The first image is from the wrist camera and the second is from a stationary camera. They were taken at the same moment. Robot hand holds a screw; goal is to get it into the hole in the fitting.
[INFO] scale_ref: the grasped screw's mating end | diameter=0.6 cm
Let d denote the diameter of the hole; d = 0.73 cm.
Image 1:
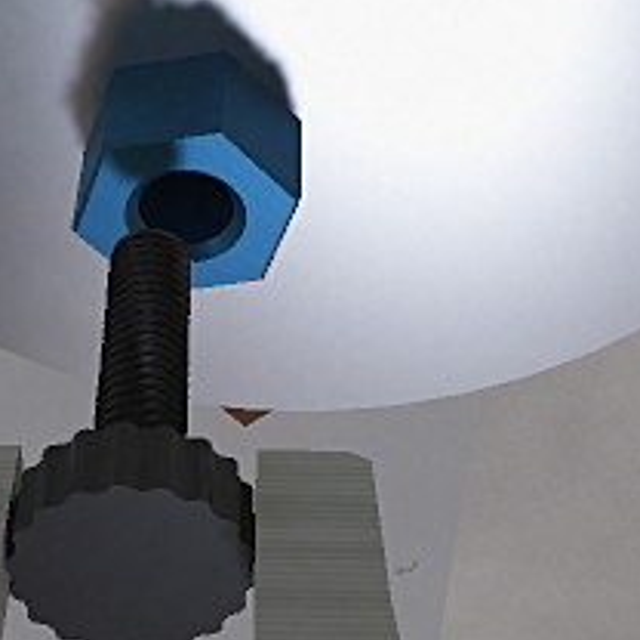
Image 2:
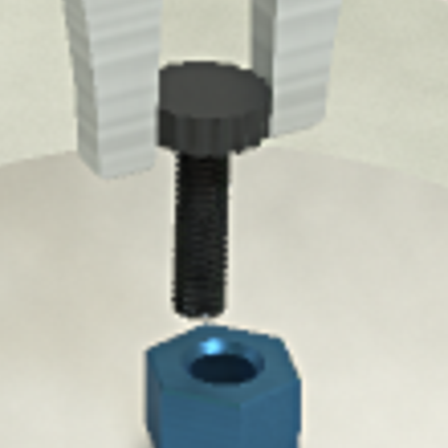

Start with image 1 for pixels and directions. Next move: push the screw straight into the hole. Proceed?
Not yet. Move the screw 2.2 mm right and 1.7 mm farther from the camera. Then push it straight in.
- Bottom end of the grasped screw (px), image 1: (151, 258)
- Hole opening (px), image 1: (185, 216)
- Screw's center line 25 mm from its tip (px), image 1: (132, 551)
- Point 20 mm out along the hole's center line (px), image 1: (169, 426)
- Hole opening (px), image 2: (222, 362)
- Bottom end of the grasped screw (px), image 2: (198, 308)
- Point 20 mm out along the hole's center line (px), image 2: (226, 202)
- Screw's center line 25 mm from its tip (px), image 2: (204, 101)
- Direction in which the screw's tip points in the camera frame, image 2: [0.02, 0.94, 0.35]
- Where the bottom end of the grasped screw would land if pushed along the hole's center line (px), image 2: (197, 359)
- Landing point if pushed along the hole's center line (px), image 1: (157, 197)
